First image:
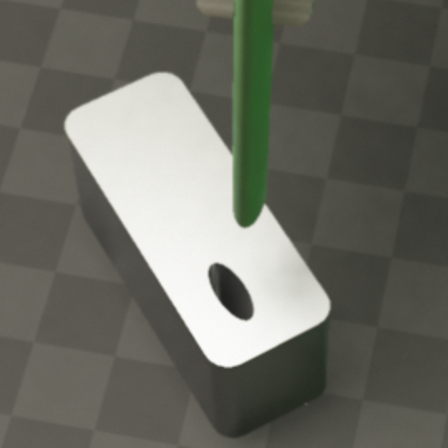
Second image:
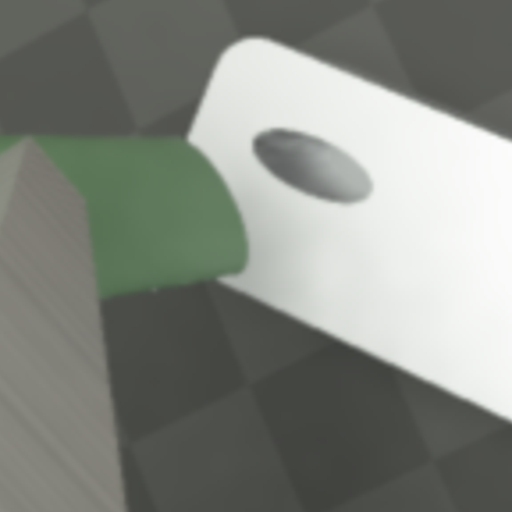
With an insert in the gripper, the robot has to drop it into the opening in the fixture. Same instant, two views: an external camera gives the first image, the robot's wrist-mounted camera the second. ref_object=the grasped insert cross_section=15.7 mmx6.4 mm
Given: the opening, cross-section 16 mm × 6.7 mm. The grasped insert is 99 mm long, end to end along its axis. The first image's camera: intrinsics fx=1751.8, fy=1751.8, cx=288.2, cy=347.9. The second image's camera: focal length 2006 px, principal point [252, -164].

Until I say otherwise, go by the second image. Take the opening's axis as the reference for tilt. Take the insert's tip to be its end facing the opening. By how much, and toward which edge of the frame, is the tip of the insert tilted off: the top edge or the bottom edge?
3° toward the top edge
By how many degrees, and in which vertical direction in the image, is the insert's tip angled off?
3° up
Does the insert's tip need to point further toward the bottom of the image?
Yes
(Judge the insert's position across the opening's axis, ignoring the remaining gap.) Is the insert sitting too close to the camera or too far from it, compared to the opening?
Too far
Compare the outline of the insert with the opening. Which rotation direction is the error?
Clockwise
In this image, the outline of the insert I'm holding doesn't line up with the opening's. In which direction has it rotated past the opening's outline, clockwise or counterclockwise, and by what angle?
Clockwise, 37°.
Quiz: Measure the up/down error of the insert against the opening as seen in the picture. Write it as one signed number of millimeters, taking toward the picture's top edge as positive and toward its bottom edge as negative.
-5.2 mm
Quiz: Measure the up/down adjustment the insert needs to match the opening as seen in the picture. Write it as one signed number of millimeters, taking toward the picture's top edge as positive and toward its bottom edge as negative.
+5.2 mm
